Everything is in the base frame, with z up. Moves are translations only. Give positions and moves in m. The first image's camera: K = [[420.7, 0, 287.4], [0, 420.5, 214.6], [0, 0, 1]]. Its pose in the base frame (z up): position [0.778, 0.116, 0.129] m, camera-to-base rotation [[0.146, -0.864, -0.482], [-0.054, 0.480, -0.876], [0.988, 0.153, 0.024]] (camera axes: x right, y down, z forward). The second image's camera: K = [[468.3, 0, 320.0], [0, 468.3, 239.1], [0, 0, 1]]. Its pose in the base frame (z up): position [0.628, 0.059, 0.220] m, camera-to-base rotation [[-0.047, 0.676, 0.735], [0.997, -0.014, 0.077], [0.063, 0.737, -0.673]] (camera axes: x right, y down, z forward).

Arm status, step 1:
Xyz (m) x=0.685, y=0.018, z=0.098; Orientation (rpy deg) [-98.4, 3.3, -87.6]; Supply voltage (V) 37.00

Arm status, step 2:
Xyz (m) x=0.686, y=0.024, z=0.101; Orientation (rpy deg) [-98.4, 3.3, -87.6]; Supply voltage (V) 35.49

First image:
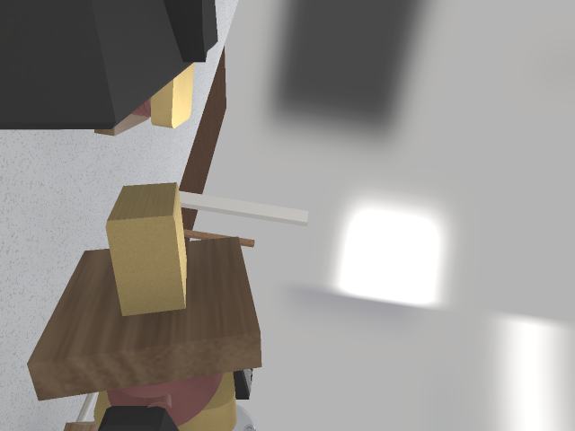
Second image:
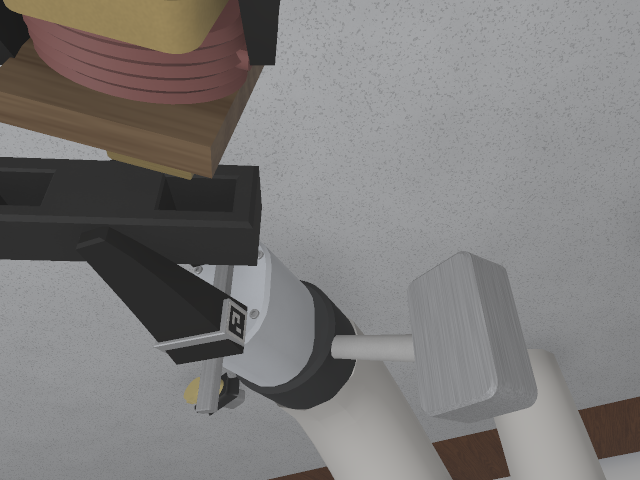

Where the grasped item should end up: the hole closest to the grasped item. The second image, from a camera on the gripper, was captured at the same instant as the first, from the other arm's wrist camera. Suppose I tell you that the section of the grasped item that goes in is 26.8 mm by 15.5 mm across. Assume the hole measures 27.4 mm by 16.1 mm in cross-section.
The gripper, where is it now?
x=0.686, y=0.024, z=0.101

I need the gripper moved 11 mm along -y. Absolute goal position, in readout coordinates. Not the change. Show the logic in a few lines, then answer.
Now at x=0.686, y=0.024, z=0.101
Move by x=0.000, y=-0.011, z=0.000
x: 0.686 + 0.000 = 0.686
y: 0.024 - 0.011 = 0.013
z: 0.101 + 0.000 = 0.101
Final answer: x=0.686, y=0.013, z=0.101

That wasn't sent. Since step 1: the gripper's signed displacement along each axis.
x=0.001, y=0.006, z=0.003

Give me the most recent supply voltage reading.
35.49 V

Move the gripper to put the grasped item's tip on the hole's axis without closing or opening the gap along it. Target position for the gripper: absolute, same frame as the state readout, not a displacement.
x=0.685, y=0.031, z=0.095
